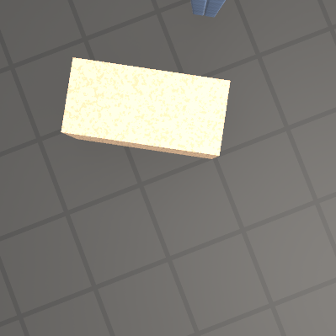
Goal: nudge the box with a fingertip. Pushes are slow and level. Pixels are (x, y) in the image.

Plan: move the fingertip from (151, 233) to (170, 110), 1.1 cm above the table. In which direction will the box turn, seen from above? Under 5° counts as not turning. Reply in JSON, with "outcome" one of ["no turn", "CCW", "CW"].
{"outcome": "CCW"}
